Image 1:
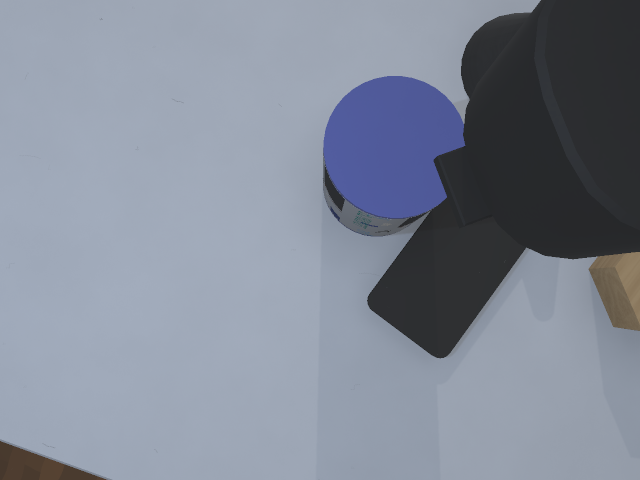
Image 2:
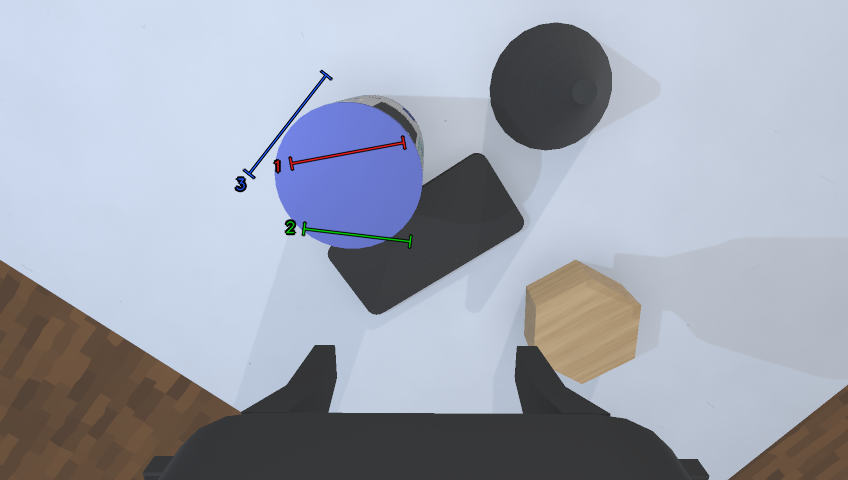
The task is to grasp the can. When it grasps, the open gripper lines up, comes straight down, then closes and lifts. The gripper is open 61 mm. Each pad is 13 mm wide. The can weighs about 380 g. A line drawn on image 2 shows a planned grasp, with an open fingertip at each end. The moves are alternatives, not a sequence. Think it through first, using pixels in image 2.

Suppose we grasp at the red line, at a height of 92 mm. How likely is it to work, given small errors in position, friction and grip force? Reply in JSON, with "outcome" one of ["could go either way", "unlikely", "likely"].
Open fingertips: [291, 163] and [403, 142]
Way in: a finger hits the can at [411, 140].
Answer: {"outcome": "unlikely"}

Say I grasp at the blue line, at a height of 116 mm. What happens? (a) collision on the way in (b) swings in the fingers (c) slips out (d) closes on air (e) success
Open fingertips: [249, 173] and [326, 75]
Way in: clear.
Between the pads: nothing. They close 6 mm short of it.
Answer: d
